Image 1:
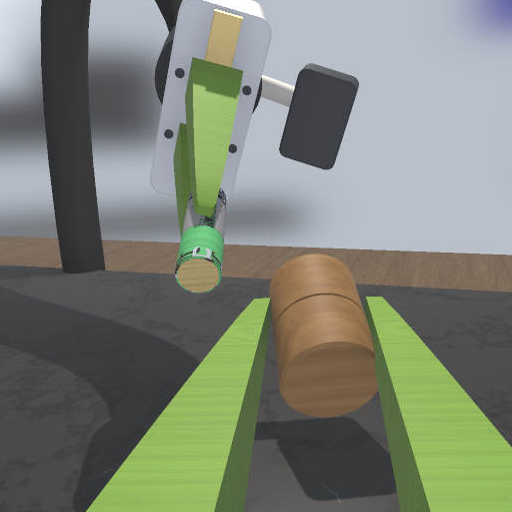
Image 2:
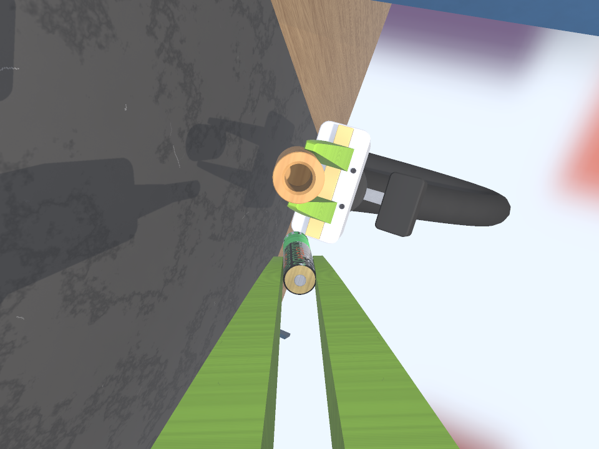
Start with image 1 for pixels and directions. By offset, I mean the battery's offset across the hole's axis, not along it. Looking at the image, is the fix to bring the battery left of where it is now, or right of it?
The fix is to bring it right.
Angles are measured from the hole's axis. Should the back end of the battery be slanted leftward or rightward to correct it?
It should be slanted leftward.
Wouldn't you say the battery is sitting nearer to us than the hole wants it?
Yes
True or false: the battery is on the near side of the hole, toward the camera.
True
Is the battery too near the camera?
Yes
